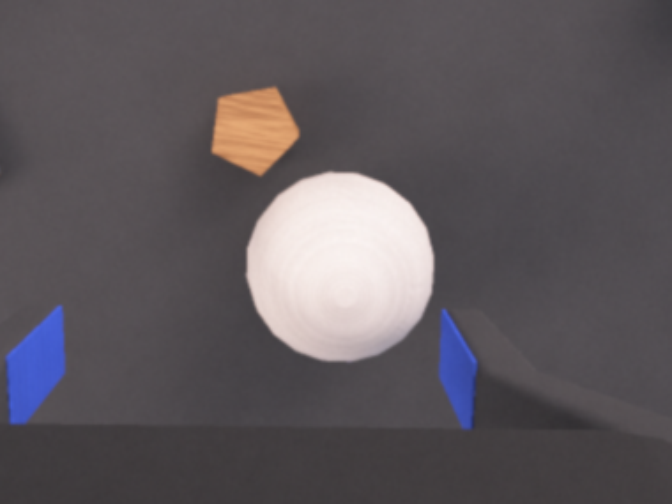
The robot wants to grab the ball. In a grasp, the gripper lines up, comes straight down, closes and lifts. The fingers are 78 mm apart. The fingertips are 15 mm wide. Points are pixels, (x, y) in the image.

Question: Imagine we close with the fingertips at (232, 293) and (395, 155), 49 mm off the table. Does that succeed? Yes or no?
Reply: No
